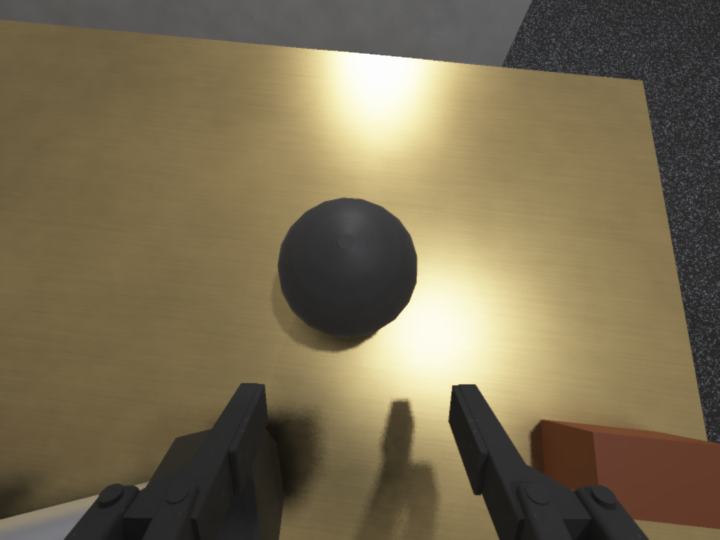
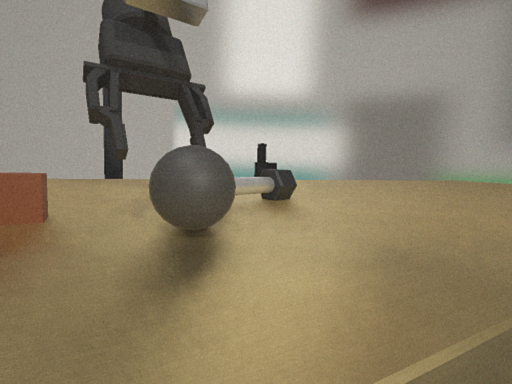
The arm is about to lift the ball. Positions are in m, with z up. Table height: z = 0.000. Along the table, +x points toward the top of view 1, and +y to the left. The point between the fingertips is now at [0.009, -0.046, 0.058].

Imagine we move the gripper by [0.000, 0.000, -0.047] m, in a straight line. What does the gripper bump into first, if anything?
The dumbbell

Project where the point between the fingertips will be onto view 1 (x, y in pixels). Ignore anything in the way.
[358, 394]
